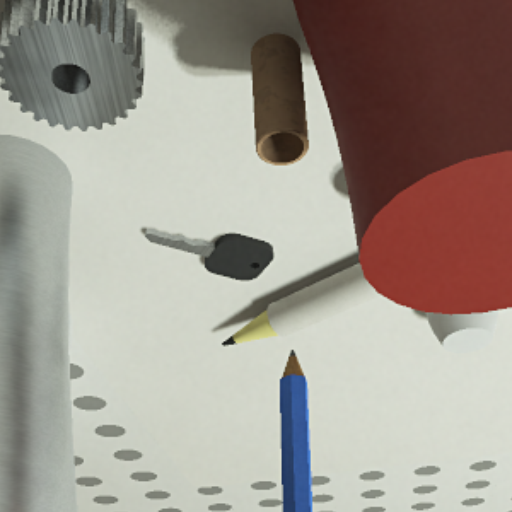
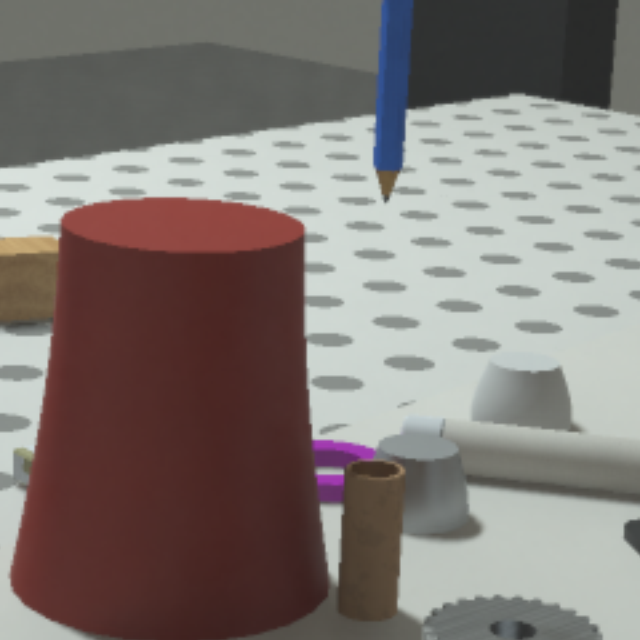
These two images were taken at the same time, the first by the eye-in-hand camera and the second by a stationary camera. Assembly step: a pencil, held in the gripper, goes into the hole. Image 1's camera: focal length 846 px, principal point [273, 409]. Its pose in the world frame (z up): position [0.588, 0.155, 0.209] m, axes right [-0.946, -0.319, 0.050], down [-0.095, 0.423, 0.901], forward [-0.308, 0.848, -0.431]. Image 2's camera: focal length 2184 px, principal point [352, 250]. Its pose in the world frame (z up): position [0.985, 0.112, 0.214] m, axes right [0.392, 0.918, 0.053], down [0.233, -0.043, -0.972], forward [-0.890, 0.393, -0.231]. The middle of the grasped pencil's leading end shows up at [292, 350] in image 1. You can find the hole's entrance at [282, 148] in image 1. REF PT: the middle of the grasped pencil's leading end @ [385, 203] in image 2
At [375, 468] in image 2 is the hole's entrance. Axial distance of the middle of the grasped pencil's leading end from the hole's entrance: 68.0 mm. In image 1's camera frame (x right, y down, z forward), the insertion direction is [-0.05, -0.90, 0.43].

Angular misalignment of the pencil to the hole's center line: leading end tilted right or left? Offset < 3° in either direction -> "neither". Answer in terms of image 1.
neither

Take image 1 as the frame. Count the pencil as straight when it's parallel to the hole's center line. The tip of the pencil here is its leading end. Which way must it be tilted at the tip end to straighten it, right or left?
left

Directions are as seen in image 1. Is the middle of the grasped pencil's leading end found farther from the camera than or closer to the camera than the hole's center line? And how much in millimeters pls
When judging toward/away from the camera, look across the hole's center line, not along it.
2.9 mm closer

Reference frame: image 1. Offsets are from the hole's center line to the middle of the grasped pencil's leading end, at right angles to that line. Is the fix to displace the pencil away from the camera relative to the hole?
Yes

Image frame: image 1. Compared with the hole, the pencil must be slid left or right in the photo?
Right

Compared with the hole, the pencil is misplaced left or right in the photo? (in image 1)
Left

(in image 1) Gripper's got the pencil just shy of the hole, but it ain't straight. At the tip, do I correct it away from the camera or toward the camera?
Toward

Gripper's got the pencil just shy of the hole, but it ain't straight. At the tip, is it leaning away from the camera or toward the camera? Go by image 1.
Away
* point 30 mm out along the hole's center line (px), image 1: [288, 233]
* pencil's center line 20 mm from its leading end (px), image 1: [294, 422]
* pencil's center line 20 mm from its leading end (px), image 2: [390, 121]
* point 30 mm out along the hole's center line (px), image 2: [382, 352]
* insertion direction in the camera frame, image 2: [-0.05, 0.97, 0.23]
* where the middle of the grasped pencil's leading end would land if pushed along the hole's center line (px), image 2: [370, 472]
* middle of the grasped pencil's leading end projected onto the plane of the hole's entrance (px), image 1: [278, 141]

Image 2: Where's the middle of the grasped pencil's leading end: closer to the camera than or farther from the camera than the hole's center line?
closer

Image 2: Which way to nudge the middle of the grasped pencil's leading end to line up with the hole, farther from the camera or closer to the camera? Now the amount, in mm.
2.8 mm farther
